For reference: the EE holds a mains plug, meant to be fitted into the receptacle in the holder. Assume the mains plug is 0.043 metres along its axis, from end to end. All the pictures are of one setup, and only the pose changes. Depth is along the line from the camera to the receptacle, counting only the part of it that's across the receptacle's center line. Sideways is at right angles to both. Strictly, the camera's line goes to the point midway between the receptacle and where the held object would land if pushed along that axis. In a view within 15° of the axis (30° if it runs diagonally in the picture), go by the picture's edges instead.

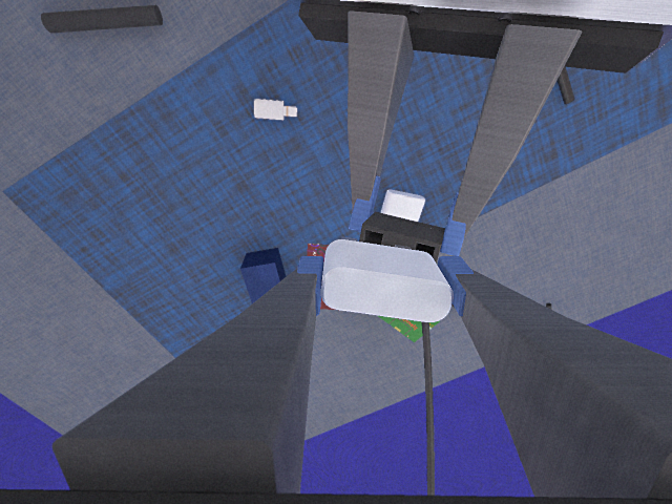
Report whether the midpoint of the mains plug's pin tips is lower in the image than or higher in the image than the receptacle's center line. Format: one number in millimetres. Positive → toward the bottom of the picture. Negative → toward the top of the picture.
-0.6

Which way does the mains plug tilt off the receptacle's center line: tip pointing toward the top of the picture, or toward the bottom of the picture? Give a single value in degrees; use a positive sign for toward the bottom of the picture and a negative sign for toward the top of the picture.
-1

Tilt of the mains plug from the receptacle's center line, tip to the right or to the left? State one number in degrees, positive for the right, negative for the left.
-19

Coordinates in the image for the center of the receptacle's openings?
[398, 244]

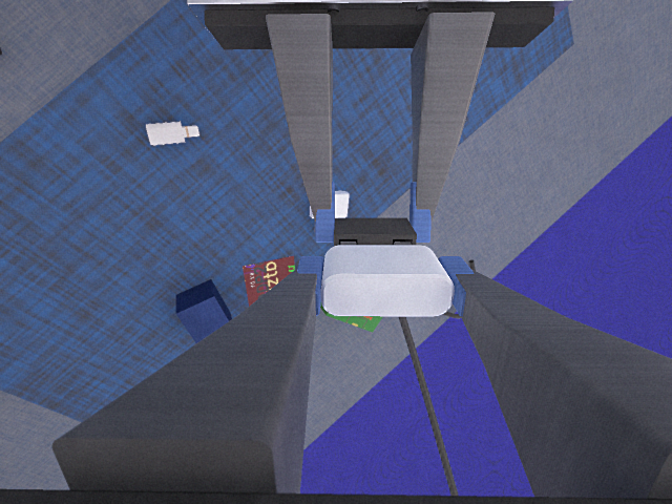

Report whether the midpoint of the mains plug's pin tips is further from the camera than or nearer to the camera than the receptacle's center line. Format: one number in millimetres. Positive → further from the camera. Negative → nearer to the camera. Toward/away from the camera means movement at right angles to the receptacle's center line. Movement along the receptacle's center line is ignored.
0.0

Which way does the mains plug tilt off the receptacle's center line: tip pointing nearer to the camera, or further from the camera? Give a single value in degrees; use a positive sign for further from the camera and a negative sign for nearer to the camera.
0

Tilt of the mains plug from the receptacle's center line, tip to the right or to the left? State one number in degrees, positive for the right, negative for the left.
0

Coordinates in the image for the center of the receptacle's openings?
[375, 245]

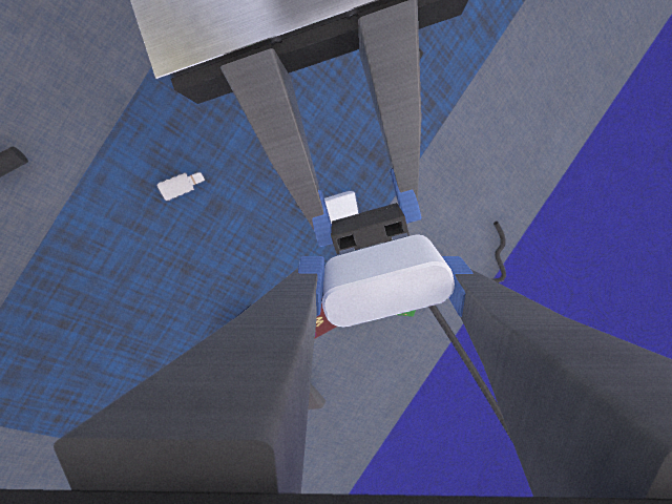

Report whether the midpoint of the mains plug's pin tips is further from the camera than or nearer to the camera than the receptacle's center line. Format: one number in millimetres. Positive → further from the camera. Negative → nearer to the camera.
-0.1

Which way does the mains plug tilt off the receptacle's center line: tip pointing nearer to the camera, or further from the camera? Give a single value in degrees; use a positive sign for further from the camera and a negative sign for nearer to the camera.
0

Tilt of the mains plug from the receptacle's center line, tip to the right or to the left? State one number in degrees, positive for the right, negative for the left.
-1

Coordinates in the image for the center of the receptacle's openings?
[370, 236]

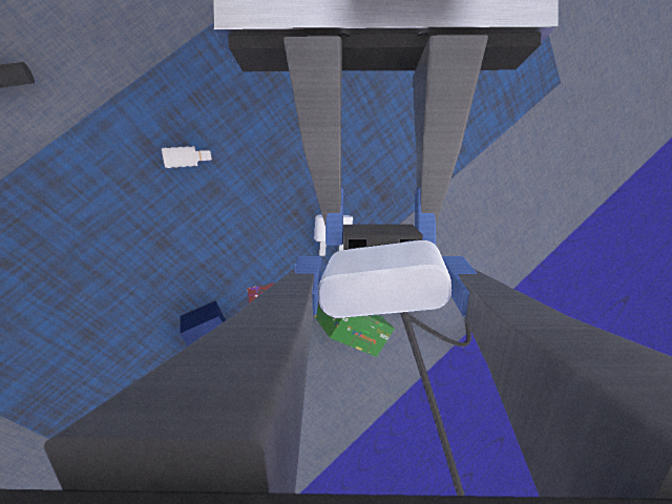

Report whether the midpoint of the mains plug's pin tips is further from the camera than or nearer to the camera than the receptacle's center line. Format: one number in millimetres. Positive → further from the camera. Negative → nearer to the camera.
-0.5

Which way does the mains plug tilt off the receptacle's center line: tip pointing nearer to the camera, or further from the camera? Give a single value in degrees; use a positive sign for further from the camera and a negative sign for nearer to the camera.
0

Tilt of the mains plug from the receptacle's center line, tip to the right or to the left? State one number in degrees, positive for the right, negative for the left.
8

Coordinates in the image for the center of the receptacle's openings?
[383, 245]

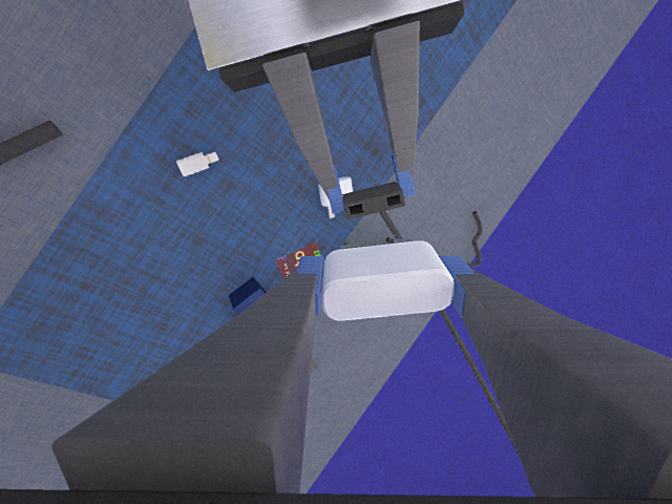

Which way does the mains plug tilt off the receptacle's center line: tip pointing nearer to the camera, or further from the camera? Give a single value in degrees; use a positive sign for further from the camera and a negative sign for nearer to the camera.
2

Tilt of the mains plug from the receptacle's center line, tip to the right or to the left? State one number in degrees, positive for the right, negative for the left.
2

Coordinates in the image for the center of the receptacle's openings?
[374, 205]
